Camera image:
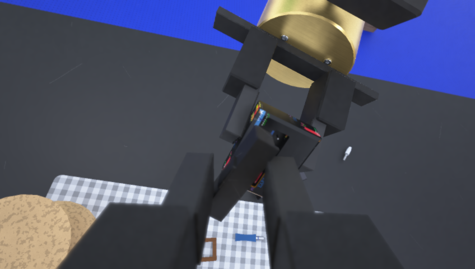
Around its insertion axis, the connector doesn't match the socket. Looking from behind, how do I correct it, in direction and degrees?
Counter-clockwise by 6°
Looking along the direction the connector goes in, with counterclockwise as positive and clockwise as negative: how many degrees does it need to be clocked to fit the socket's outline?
6°
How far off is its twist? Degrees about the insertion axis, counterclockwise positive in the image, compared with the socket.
-6
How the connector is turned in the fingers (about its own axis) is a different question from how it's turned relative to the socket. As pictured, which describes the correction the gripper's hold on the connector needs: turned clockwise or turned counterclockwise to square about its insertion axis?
It needs to be turned counterclockwise.
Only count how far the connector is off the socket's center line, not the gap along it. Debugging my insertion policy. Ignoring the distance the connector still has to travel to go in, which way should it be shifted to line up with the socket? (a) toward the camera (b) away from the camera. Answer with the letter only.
b
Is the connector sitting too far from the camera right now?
No
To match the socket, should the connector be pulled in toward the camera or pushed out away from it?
Pushed out
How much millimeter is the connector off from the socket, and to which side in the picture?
12.8 mm to the left
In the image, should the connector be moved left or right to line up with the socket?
Right
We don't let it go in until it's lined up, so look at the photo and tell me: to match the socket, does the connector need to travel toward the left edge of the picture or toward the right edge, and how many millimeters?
Toward the right edge, 12.8 mm
